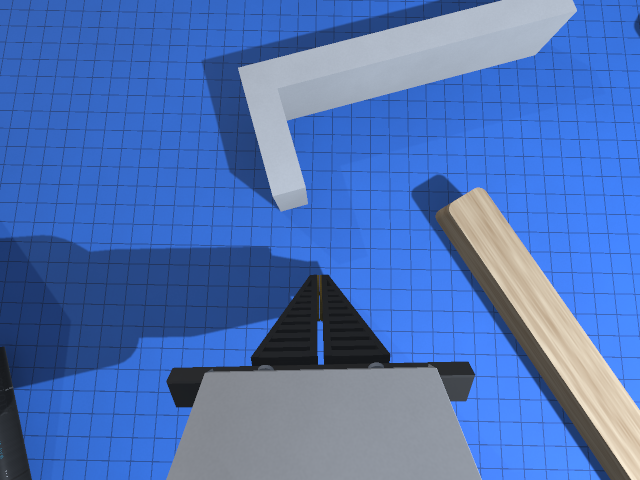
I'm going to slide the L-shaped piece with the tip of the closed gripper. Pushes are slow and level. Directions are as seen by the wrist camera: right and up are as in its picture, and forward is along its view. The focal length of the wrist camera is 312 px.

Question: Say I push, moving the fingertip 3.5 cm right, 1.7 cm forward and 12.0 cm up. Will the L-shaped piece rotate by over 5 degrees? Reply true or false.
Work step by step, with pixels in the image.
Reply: The push goes from (319, 278) to (383, 55).
In the image, it goes mostly up.
The center of mass is at (374, 81). Projected to the push's height, it's at (373, 87).
The push's line passes through the center of mass.
Pushing up, through the center of mass, slides it with almost no turn.
Answer: false
